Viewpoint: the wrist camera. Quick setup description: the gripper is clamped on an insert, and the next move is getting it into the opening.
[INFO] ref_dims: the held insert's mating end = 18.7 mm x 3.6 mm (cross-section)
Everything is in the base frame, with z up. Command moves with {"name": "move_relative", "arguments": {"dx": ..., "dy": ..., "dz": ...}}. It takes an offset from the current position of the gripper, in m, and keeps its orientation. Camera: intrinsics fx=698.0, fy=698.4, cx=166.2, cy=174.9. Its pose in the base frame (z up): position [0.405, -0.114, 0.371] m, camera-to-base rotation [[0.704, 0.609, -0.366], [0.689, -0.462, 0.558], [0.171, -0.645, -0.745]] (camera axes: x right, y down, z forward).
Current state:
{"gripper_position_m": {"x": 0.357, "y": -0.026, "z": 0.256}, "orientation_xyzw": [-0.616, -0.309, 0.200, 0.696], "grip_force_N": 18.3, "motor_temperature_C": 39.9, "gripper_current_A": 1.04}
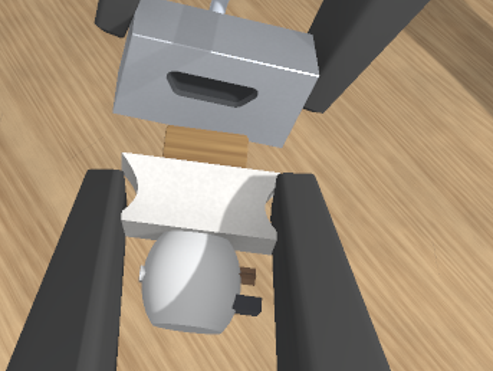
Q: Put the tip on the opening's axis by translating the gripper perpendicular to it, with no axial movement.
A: {"name": "move_relative", "arguments": {"dx": 0.000, "dy": 0.000, "dz": 0.003}}
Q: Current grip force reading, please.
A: 18.3 N
